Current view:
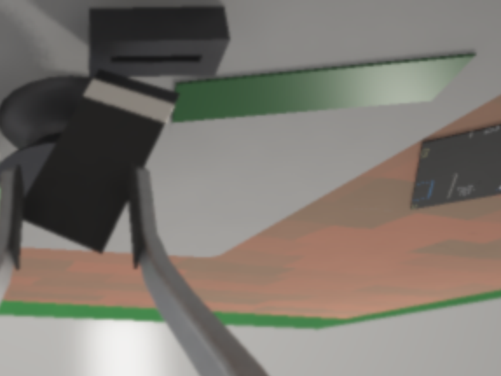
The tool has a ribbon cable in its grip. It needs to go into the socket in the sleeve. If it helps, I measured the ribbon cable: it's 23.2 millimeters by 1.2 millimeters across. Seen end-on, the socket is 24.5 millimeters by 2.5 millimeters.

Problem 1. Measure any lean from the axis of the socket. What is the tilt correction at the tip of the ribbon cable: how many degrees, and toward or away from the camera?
7° toward the camera

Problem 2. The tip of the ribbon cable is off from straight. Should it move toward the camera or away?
toward

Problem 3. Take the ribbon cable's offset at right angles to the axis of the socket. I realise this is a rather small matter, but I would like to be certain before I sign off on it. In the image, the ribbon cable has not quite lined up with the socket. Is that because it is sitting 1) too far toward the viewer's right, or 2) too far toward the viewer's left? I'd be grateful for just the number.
2

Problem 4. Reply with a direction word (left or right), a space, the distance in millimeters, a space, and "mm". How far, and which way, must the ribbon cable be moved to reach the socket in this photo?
right 5.1 mm

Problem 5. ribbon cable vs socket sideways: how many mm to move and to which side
5.1 mm, right

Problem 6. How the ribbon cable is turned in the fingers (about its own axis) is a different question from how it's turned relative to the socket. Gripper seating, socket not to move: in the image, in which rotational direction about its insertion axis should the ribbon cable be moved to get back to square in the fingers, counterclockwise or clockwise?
Clockwise

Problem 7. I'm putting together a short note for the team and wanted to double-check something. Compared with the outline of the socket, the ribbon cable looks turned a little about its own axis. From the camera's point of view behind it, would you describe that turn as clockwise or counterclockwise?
Counterclockwise

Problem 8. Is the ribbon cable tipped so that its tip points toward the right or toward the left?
Its tip points toward the right.
